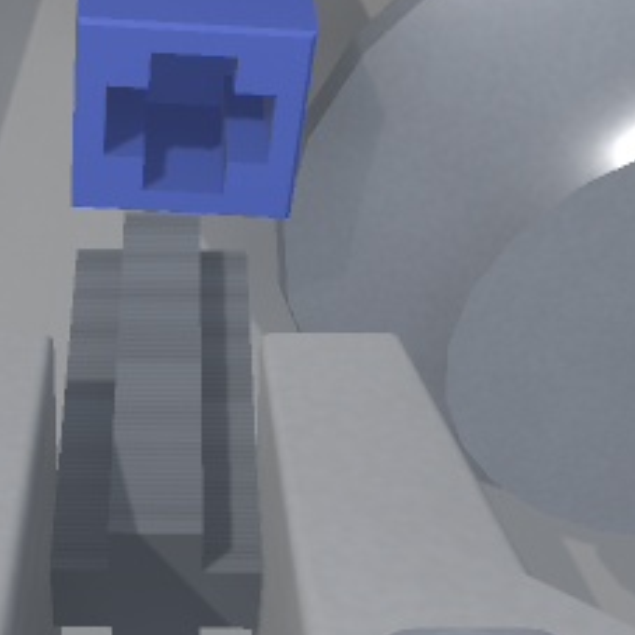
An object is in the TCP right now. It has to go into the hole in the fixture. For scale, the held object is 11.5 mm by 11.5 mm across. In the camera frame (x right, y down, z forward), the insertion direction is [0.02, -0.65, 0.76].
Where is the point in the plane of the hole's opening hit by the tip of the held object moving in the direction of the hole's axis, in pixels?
(164, 125)

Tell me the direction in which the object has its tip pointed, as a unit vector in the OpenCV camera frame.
[0.02, -0.65, 0.76]

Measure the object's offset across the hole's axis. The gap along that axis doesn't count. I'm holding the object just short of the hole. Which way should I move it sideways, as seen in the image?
Right.

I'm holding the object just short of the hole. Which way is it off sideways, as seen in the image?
Left.

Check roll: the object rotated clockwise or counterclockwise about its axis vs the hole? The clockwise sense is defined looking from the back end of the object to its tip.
Counterclockwise

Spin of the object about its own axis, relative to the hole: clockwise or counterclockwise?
Counterclockwise

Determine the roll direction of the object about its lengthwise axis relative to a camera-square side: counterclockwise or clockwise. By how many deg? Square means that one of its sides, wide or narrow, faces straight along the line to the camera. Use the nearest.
1° counterclockwise

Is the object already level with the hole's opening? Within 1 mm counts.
No

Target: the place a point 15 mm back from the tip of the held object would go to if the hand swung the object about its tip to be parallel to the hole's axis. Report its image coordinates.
(158, 437)

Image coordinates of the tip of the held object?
(161, 276)

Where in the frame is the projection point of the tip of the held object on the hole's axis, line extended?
(188, 277)

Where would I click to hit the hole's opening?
(188, 125)
